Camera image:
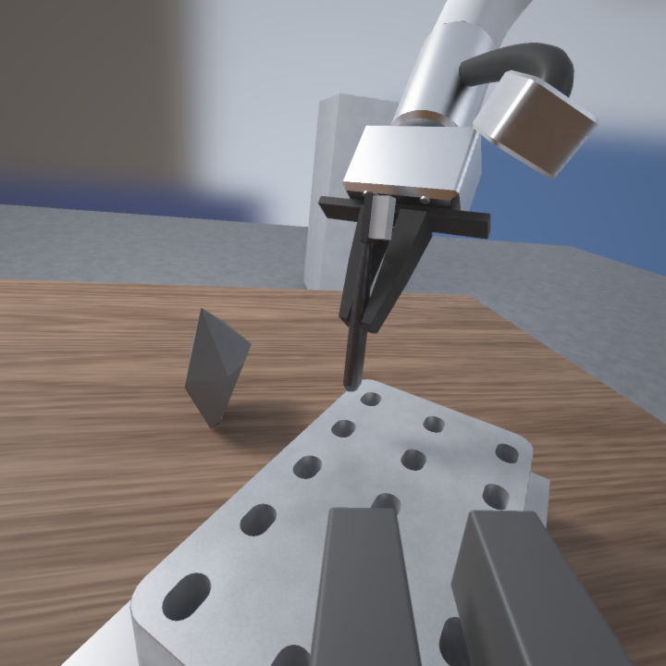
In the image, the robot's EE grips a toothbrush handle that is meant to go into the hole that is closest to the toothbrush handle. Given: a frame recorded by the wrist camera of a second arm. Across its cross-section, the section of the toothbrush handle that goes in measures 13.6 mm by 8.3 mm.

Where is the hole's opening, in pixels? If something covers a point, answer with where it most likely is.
[343, 428]

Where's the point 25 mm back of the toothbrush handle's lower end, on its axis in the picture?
[356, 347]

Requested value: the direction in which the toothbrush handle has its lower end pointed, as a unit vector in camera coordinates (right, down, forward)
[-0.10, 0.98, 0.19]

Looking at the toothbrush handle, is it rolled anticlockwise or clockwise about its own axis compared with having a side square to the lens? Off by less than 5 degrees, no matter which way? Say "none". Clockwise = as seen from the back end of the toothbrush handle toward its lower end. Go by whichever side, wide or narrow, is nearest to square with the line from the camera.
clockwise

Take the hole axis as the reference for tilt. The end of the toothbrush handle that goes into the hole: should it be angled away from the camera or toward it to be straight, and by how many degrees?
Away from the camera, 14°

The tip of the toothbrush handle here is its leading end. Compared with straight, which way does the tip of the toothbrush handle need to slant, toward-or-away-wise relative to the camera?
Away from the camera

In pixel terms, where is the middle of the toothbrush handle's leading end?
[351, 389]

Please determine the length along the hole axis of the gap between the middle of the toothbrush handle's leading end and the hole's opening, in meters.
0.0258 m
